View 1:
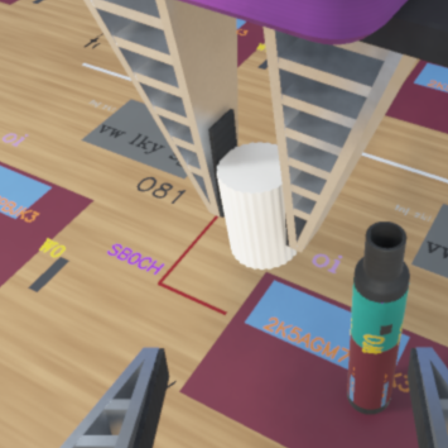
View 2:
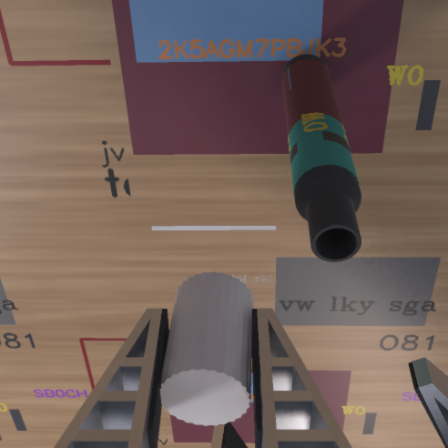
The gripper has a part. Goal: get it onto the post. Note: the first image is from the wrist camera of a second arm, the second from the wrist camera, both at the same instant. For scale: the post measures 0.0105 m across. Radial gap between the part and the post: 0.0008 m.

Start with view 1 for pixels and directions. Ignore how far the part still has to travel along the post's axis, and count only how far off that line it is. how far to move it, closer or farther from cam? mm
farther, 3.1 mm

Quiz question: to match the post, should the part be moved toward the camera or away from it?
Away from it

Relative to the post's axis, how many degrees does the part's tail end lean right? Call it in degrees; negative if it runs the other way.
-1

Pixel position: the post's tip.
(386, 235)

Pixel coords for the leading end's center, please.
(265, 242)

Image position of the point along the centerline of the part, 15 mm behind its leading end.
(260, 199)

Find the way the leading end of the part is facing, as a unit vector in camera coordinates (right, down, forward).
[0.04, 0.71, 0.70]

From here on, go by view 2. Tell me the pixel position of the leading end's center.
(214, 300)

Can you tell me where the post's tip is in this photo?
(336, 244)

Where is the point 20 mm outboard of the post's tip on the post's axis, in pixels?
(349, 317)

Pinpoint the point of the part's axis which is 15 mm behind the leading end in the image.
(208, 355)

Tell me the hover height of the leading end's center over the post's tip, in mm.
0.4

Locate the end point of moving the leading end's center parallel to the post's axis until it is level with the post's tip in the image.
(214, 299)

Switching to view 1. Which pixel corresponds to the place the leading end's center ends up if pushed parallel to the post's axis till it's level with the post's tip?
(265, 243)

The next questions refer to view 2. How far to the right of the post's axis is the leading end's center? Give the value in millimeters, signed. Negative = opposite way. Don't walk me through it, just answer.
-26.6

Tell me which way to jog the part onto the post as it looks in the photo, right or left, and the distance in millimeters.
Right, 26.6 millimeters
